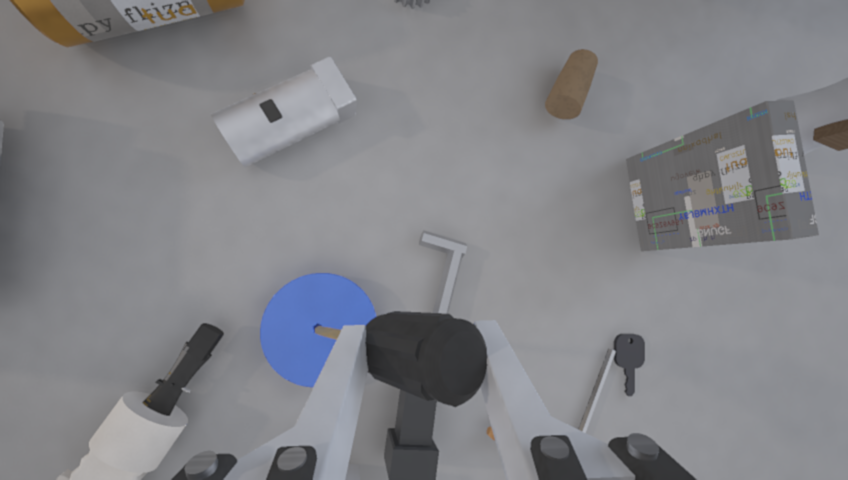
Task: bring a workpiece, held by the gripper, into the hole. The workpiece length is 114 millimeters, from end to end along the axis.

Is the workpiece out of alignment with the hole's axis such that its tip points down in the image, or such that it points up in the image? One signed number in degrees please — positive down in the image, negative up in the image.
+3

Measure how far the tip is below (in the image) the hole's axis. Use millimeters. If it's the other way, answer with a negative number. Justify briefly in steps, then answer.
Tip at (318, 330), hole at (317, 328)
Gap along the axis ≈ 10.7 mm
Pushed straight in, it lands at (320, 327)
Its miss has a component of 1.1 px up in the image
Scale that way ≈ 1.87 px/mm
Offset = 1.1 / 1.87 = 0.6 mm
Answer: -0.6

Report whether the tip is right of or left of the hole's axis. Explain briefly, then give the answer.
Tip at (318, 330), hole at (317, 328)
Gap along the axis ≈ 10.7 mm
Pushed straight in, it lands at (320, 327)
Its miss has a component of 2.8 px right
Scale that way ≈ 1.92 px/mm
Offset = 2.8 / 1.92 = 1.5 mm
Answer: Right

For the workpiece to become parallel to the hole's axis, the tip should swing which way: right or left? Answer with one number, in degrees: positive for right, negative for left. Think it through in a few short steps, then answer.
Tip at (318, 330)
50 mm back along its center line: (358, 339)
If it were straight, that would be at (309, 350)
The difference has a component of 49.1 px right
At about 2.68 px/mm, that's 49.1 / 2.68 = 18.3 mm
Its tail end leans asin(18.3 / 50) = 21° that way, so its tip points left
Answer: +21

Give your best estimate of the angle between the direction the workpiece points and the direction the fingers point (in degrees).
40

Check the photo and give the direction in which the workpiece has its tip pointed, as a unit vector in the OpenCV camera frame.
[-0.56, 0.12, 0.82]
